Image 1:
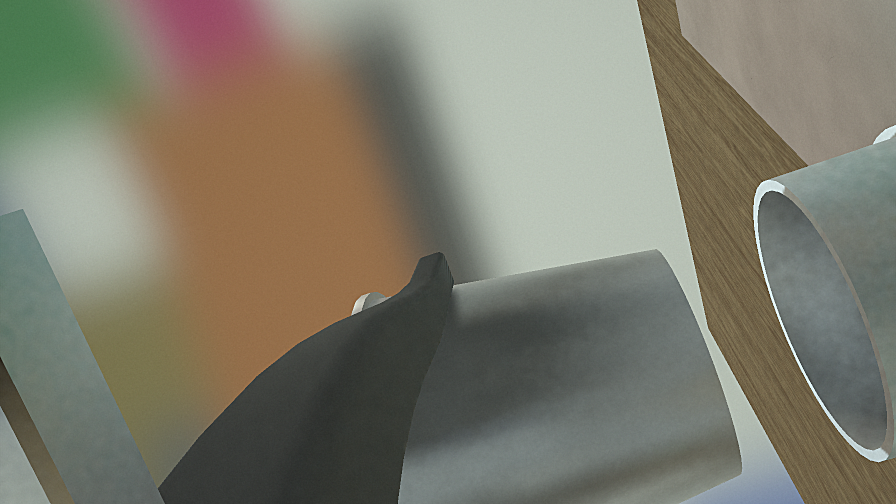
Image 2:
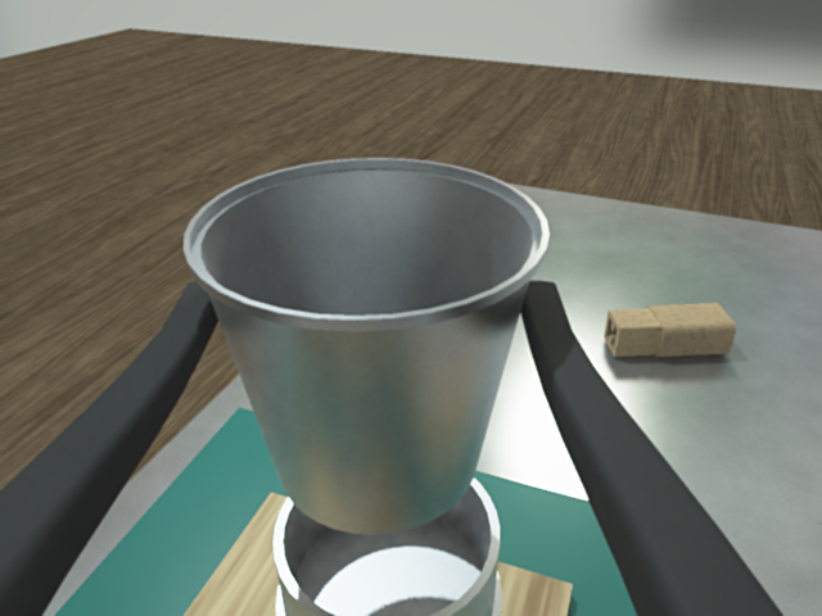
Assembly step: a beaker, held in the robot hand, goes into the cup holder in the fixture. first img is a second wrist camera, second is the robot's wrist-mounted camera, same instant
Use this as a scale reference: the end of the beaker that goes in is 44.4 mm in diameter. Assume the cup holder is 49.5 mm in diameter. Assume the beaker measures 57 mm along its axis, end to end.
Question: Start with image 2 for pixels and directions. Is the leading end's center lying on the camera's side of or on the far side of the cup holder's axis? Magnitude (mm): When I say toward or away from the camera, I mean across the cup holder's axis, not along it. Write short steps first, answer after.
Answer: Image 2: leading end at (378, 452), cup holder at (387, 526)
Image 1: leading end at (694, 358), cup holder at (814, 317)
Let g be the gap along the axis, d the offset away from image 2's camera, and s the offset to the right in image 2
s ≈ -1.5 mm
In image 2 it looks 15.8 mm out along the axis: 0.63 g + 0.77 d + 0.01 s = 15.8
In image 1 it looks 22.5 mm out along the axis: 0.97 g + 0.24 d - 0.09 s = 22.5
Solving: g = 22.5 mm, d = 2.1 mm
Final answer: Far side, 2.1 mm
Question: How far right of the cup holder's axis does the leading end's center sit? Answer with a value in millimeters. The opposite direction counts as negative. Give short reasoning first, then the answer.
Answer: Leading end at (378, 452), cup holder at (387, 526)
Gap along the axis ≈ 22.6 mm
Pushed straight in, it lands at (381, 520)
Its miss has a component of 6.1 px left
Scale that way ≈ 4.17 px/mm
Offset = 6.1 / 4.17 = 1.5 mm
Final answer: -1.5
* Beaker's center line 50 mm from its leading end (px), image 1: (447, 435)
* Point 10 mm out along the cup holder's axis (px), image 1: (760, 334)
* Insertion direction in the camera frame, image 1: [0.94, -0.32, -0.13]
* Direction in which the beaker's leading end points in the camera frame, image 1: [0.94, -0.32, -0.13]
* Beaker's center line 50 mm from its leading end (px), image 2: (370, 256)
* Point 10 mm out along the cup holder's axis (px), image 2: (386, 497)
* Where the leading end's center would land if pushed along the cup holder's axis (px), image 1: (812, 322)
